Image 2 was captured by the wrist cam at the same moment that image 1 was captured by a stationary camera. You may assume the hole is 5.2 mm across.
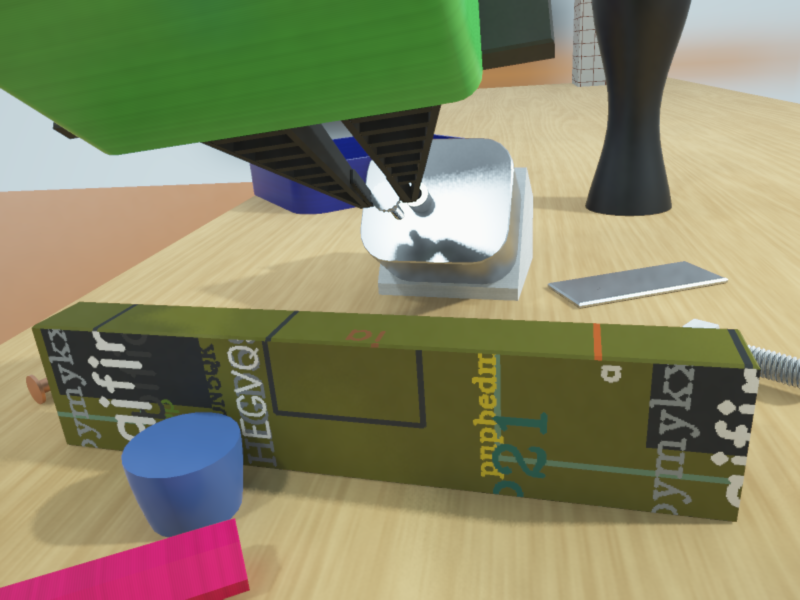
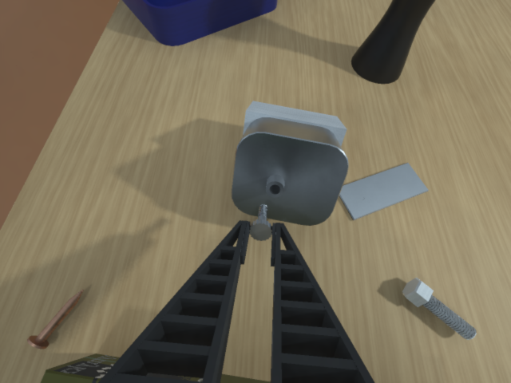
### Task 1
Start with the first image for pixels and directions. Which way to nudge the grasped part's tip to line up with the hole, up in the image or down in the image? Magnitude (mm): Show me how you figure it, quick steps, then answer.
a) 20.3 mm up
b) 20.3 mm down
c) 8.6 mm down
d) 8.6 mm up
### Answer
Tip at (399, 215), hole at (415, 193)
Gap along the axis ≈ 3.3 mm
Pushed straight in, it lands at (402, 218)
Its miss has a component of 23.3 px down in the image
Scale that way ≈ 2.71 px/mm
Offset = 23.3 / 2.71 = 8.6 mm
So: d
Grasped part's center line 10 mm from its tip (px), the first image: (391, 204)
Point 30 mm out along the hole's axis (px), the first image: (390, 157)
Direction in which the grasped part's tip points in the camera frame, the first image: [0.25, 0.21, 0.94]
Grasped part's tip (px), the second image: (263, 207)
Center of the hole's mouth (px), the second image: (274, 189)
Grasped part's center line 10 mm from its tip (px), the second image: (262, 220)
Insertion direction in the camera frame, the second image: [0.11, -0.50, 0.86]
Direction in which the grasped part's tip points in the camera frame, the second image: [0.08, -0.50, 0.86]
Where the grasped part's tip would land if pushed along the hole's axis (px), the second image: (264, 203)
